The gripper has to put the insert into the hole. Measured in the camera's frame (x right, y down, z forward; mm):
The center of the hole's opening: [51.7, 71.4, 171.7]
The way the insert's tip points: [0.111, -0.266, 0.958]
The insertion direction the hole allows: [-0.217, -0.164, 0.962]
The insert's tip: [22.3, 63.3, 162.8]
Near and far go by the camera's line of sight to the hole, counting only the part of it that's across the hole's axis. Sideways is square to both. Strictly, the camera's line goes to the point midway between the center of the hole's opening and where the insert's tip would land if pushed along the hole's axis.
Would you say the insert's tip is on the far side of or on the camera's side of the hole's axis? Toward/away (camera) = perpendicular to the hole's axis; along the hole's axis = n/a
Camera's side
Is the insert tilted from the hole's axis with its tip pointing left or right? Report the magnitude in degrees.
Right, 19°
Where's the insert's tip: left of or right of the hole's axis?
Left
